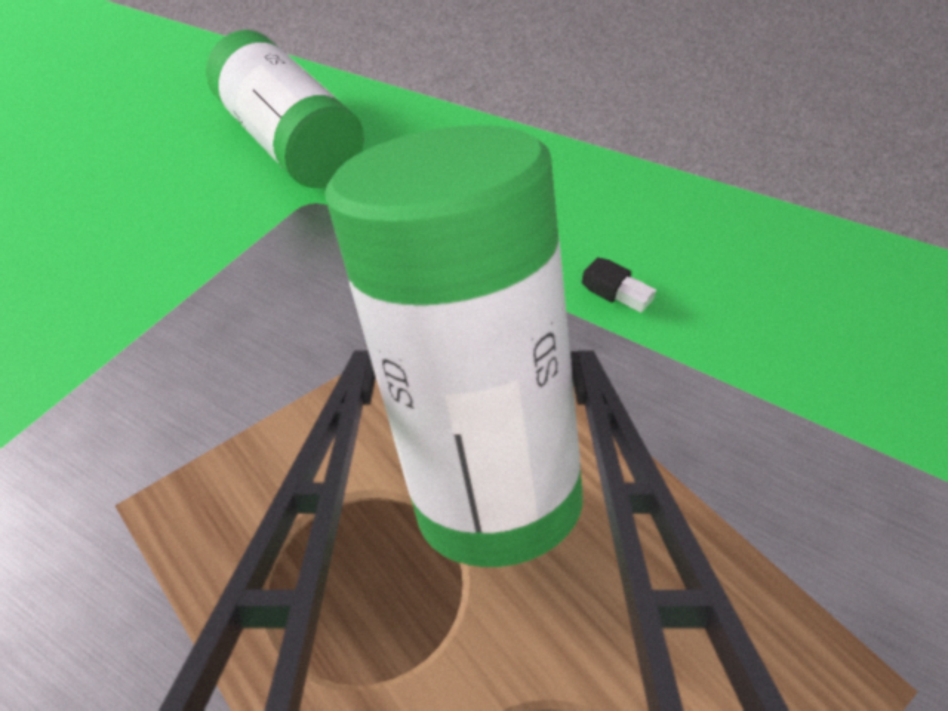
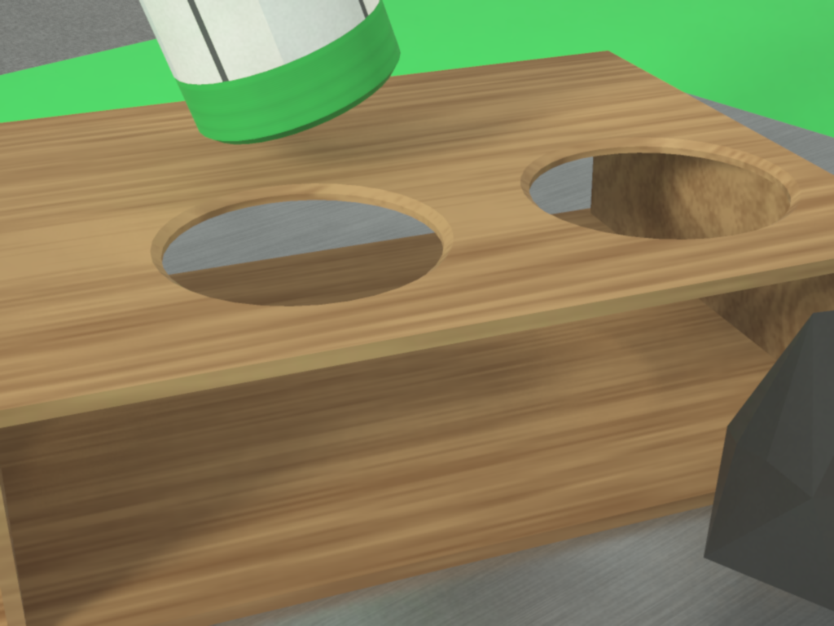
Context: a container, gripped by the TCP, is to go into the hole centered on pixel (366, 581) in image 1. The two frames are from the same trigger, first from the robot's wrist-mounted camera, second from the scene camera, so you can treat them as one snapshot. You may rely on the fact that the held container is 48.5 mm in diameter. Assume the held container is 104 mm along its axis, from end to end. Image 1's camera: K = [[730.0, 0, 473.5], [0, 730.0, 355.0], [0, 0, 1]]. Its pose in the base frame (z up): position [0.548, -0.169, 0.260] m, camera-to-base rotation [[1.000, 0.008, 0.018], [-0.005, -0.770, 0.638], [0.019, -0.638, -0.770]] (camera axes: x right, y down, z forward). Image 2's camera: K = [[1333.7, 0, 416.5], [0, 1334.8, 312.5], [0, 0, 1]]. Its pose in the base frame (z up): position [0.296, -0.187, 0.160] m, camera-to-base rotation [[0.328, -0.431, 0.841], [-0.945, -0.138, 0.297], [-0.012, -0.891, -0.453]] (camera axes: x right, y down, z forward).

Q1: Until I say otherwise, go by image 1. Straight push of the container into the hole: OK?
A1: Not yet. Swing the container's upper end 8° right and 16° closer to the camera, pivoting on its lower end. Shift the container 40.2 mm left and 13.2 mm closer to the camera. Then guide it straight in.
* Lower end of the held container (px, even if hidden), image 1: [499, 504]
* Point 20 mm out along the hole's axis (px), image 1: [359, 552]
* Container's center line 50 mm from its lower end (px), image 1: [474, 366]
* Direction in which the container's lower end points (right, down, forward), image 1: [0.15, 0.81, 0.56]
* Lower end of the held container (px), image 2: [301, 94]
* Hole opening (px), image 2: [303, 238]
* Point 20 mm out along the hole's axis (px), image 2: [297, 144]
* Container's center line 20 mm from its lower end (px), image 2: [267, 12]
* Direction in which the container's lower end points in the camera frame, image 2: [0.32, 0.81, 0.49]
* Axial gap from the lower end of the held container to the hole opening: 16.7 mm
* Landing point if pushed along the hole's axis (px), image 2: [305, 164]
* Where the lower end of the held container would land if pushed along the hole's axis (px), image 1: [497, 530]
